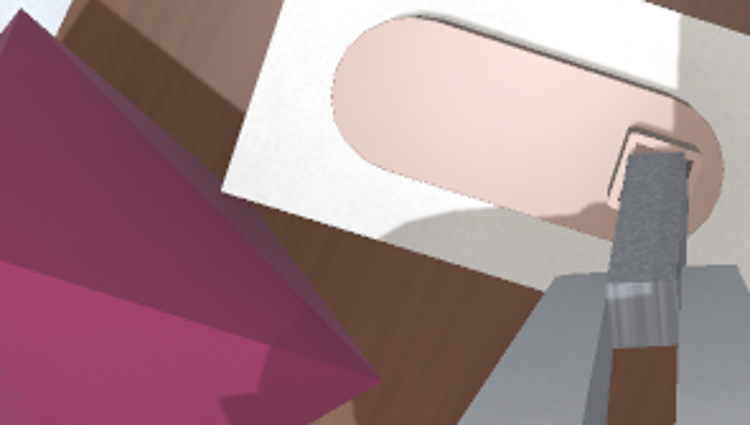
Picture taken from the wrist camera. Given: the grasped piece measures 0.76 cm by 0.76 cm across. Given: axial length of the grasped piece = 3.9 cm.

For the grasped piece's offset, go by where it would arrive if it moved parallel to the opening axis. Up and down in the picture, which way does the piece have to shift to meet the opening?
Down

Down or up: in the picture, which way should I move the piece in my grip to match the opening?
down

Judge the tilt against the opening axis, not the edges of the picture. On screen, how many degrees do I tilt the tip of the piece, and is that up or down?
14°, down

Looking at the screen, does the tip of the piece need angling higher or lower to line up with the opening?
Lower

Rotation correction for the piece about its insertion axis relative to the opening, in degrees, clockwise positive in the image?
+22

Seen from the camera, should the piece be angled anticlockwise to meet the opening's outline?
No

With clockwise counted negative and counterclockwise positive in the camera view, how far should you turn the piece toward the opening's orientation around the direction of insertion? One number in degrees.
-22°

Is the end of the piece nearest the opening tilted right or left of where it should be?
right

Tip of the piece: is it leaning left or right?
Right.

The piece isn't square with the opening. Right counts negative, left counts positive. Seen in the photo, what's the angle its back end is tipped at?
5°
